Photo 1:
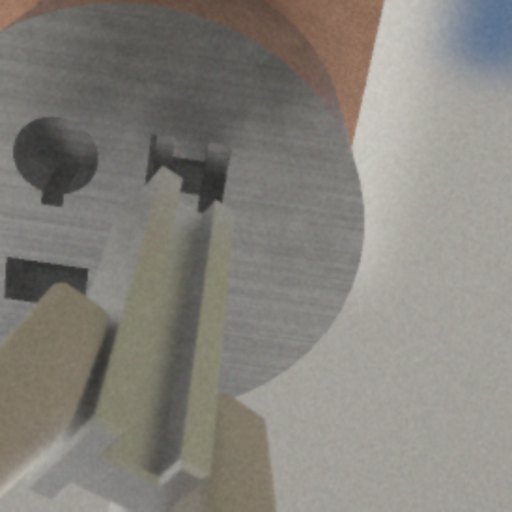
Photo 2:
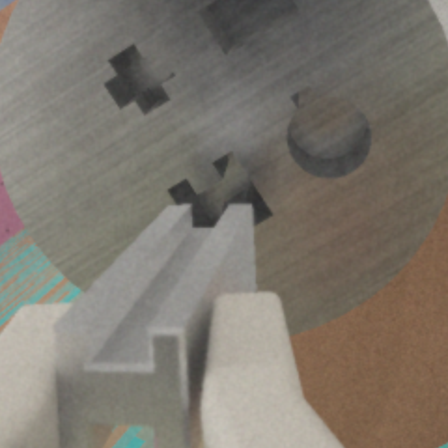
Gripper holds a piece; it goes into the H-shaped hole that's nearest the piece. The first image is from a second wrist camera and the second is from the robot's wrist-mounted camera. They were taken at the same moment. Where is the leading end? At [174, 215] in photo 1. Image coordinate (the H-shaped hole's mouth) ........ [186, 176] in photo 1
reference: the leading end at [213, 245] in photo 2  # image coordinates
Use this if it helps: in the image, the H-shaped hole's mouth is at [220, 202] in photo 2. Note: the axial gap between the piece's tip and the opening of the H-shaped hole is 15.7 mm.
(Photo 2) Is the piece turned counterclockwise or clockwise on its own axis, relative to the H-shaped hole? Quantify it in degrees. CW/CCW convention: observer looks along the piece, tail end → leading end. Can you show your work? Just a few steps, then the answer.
Across its leading end, its midline runs from [175, 245] to [251, 245]
Matched to the H-shaped hole, that would run from [180, 264] to [245, 226]
So it's rolled about 29° clockwise
=> 29 deg clockwise
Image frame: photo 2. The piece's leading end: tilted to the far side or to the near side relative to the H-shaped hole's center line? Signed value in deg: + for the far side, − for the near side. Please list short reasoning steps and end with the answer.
Leading end at [213, 245]
30 mm back along its center line: [158, 333]
If it were straight, that would be at [178, 360]
The difference has a component of 18.2 px to the near side
At about 7.82 px/mm, that's 18.2 / 7.82 = 2.3 mm
Its tail end leans asin(2.3 / 30) = 4° that way, so its leading end points to the far side
=> +4
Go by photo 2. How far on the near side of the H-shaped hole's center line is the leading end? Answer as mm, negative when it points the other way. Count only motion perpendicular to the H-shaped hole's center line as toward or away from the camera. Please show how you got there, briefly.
Photo 2: leading end at [213, 245], H-shaped hole at [220, 202]
Photo 1: leading end at [174, 215], H-shaped hole at [186, 176]
Let g be the gap along the axis, d the offset away from photo 2's camera, and s the offset to the right in photo 2
s ≈ 1.0 mm
In photo 2 it looks 6.7 mm out along the axis: 0.39 g + 0.92 d - 0.01 s = 6.7
In photo 1 it looks 6.3 mm out along the axis: 0.47 g - 0.64 d - 0.61 s = 6.3
Solving: g = 15.6 mm, d = 0.7 mm
=> -0.7
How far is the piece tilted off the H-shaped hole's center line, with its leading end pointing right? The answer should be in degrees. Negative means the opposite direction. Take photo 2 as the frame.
+6
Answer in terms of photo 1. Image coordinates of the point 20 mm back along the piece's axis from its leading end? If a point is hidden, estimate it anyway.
[153, 310]
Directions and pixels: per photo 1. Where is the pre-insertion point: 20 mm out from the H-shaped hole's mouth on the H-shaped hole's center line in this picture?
[170, 236]
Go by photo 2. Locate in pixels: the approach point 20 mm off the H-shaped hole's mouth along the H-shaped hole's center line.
[204, 253]
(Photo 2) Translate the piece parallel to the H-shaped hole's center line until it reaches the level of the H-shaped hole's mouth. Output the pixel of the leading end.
[224, 207]
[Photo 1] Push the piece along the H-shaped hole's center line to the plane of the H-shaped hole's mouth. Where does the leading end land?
[186, 170]
